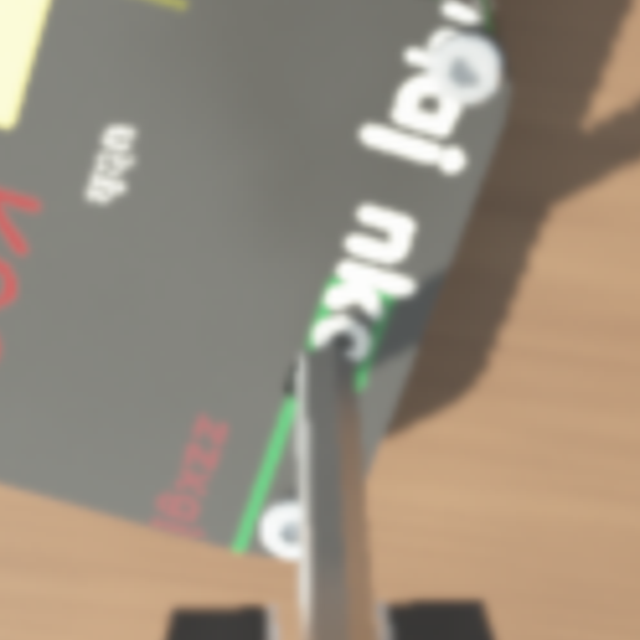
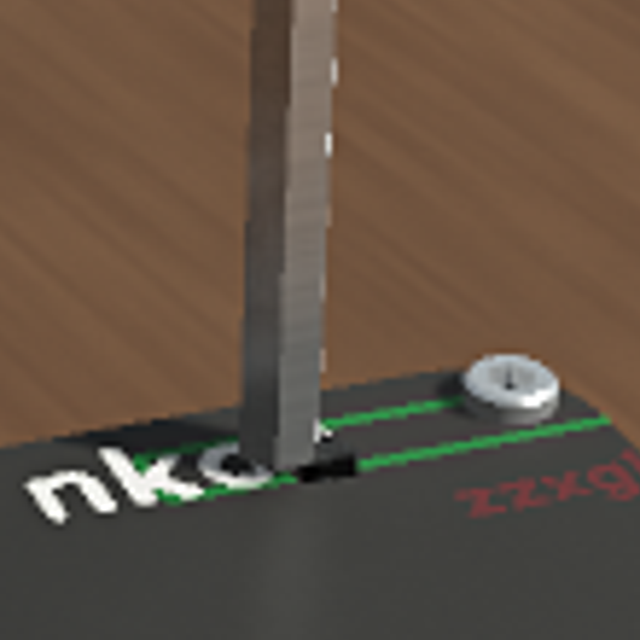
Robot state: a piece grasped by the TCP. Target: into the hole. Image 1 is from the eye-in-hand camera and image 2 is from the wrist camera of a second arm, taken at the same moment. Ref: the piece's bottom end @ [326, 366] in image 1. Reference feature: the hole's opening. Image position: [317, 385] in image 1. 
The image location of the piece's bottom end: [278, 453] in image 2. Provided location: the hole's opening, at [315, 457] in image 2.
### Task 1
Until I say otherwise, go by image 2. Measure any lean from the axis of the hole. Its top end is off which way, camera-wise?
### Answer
Away from the camera.
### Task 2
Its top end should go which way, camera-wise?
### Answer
Toward the camera.
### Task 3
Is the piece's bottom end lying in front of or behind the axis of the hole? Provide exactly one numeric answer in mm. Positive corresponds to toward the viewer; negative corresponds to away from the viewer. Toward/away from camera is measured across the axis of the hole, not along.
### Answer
1.2
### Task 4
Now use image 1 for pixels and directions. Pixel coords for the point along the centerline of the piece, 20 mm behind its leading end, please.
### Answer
[331, 476]
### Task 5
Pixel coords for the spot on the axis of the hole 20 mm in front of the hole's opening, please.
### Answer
[313, 493]
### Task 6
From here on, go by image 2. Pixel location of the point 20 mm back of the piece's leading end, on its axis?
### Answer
[287, 194]
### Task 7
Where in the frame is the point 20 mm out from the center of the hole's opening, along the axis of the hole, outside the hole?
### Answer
[330, 204]
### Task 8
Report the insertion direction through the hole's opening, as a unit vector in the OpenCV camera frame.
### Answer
[0.01, 0.88, 0.48]
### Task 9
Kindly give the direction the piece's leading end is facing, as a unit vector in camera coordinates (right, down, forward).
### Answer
[0.02, 0.89, 0.45]
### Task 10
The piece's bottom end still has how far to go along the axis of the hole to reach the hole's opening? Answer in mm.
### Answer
0.9 mm
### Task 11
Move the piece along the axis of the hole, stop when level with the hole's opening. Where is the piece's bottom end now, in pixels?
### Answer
[278, 464]
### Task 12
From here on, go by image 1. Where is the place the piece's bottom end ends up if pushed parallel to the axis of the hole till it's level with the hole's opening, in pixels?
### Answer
[326, 362]
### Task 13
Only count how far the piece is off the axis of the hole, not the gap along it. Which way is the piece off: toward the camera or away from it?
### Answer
Toward the camera, 2.7 mm.
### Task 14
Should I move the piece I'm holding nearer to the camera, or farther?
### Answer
I should move it farther.
